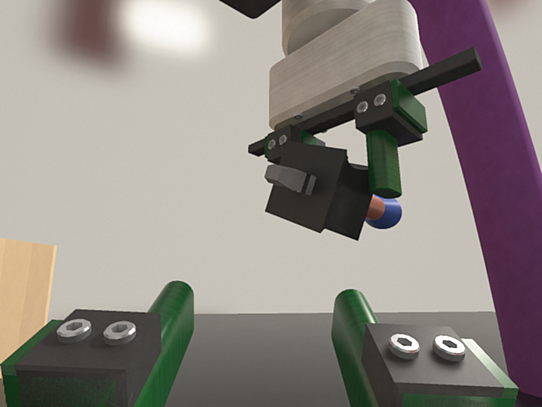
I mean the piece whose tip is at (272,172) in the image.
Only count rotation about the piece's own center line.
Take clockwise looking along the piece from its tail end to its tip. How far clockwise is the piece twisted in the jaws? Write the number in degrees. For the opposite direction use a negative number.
-24
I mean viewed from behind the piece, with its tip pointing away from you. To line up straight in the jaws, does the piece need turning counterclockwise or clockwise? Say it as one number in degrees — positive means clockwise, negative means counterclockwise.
24
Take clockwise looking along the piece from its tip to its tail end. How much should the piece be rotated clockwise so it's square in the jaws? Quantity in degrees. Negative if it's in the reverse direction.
-24
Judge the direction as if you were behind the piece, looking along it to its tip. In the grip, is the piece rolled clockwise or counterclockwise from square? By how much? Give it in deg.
Counterclockwise, 24°
